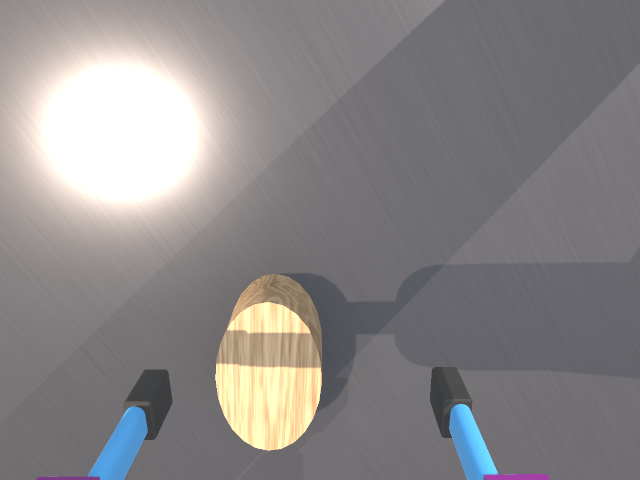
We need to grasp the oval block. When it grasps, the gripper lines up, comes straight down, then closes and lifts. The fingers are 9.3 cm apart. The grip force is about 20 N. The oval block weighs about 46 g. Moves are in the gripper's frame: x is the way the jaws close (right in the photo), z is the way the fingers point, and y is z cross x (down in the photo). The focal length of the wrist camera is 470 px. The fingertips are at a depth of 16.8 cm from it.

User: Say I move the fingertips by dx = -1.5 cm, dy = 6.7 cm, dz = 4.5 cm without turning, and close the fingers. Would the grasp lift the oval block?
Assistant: No

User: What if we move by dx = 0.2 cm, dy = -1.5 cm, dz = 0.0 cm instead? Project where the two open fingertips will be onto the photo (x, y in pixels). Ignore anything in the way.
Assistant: [171, 350] and [439, 347]

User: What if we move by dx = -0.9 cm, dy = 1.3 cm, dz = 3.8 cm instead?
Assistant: [180, 359] and [389, 357]
